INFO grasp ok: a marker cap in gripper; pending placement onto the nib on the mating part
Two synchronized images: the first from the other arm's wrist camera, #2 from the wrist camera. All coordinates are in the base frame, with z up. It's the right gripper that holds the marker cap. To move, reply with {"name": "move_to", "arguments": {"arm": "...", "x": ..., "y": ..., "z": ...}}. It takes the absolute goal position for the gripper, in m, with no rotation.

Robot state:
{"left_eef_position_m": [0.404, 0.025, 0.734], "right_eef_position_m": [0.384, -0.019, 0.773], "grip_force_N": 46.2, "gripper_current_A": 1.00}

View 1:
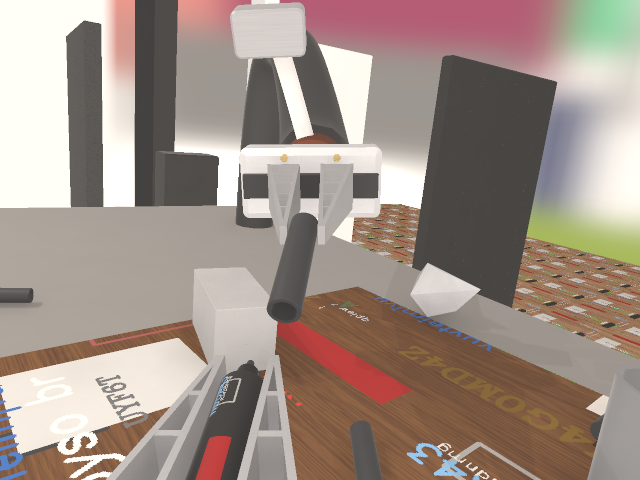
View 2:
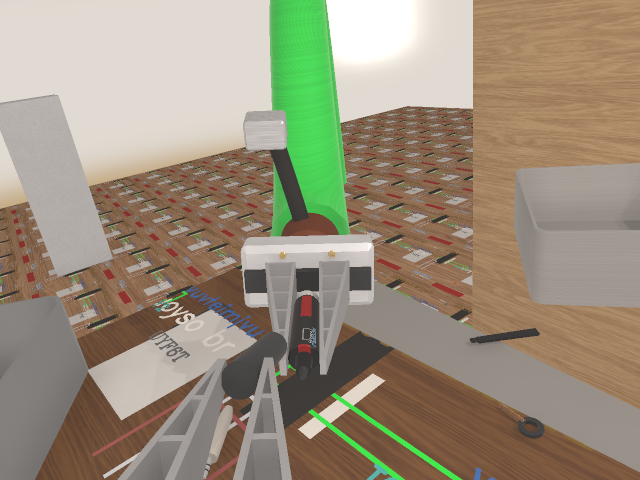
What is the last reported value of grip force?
46.2 N
